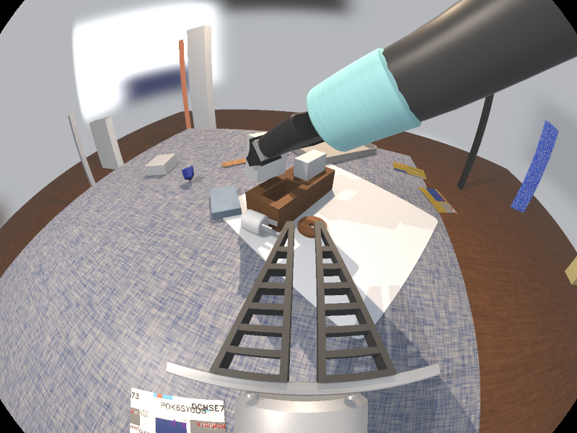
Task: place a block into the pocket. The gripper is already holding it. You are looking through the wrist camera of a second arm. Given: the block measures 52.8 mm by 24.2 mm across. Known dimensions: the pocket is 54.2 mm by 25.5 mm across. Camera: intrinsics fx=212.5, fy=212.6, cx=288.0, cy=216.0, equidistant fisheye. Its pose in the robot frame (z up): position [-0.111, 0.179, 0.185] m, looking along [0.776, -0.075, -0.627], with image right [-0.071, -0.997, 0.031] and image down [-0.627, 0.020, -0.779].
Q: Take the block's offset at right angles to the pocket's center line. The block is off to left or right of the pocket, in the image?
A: Left

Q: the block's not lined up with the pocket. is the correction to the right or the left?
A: to the right

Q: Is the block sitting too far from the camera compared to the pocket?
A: Yes

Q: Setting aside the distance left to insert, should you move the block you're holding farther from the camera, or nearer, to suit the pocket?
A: Nearer

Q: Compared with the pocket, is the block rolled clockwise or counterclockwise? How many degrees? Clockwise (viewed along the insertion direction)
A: clockwise, 4°

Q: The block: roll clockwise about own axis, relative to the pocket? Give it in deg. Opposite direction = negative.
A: 4

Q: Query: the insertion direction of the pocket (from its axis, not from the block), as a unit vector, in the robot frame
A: [0.00, 0.00, -1.00]

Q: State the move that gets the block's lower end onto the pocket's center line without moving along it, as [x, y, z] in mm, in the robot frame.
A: [-18.6, -21.7, 0.0]

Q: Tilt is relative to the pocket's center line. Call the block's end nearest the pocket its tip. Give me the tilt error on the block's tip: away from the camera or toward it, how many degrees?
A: Toward the camera, 3°

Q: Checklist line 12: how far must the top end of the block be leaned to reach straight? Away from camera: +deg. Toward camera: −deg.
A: -3°

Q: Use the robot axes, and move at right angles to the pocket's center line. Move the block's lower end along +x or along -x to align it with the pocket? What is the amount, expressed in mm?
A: Hard to tell from this view: somewhere between 23.0 mm -x and 11.0 mm -x. A closer look or another angle would help.

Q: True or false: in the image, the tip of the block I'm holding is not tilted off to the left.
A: False

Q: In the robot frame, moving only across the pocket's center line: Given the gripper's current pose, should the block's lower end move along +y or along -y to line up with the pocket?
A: -y
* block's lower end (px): (265, 174)
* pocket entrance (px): (281, 188)
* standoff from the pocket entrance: 11.0 mm
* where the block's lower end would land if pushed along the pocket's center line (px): (265, 181)
